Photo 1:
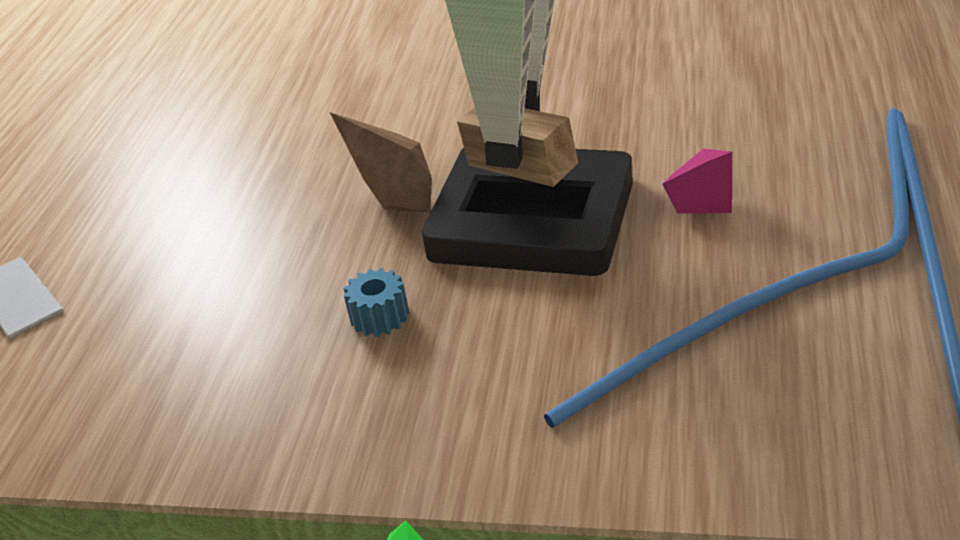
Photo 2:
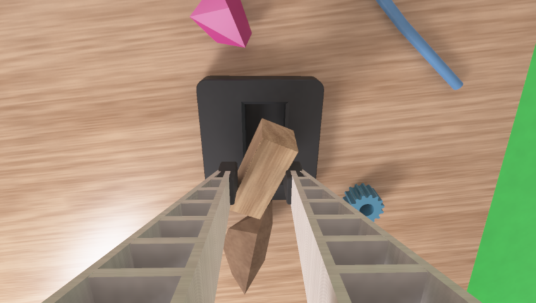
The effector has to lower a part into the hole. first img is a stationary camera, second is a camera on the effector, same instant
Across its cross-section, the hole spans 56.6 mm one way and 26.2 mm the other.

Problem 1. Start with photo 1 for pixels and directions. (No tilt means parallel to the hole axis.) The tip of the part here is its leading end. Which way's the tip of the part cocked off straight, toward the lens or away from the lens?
Toward
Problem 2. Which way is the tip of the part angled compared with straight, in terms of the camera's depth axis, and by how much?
Toward the camera, 2°
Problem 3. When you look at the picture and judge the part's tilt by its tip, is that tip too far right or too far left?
The tip is too far right.
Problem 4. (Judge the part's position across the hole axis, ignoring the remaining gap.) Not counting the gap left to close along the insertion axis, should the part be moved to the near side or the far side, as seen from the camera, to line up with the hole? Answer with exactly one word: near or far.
near
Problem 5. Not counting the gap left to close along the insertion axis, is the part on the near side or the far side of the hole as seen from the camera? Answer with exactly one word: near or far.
far
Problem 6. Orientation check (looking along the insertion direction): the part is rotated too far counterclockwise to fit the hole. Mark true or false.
False
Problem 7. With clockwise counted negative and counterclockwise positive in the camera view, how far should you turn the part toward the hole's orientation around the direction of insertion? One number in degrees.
+23°
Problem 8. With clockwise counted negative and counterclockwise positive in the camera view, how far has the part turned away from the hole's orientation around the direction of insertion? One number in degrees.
-23°
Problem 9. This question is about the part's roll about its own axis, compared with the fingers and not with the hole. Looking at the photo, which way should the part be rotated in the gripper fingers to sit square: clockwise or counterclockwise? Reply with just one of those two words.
counterclockwise
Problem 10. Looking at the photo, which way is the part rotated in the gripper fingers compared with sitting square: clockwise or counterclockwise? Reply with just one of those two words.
clockwise
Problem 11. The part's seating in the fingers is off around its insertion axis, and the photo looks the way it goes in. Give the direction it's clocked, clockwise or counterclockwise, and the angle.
clockwise, 23°
